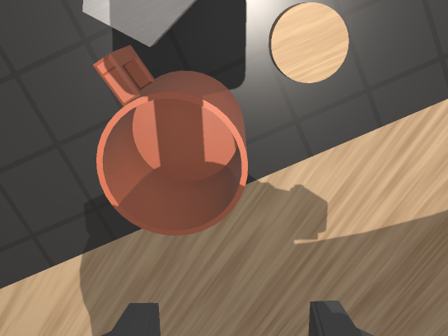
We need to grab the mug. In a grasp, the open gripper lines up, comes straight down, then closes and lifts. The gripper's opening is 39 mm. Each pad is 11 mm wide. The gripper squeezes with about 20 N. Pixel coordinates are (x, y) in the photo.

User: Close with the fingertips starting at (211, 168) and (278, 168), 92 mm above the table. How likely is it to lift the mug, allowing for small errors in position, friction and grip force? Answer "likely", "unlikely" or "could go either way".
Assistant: could go either way
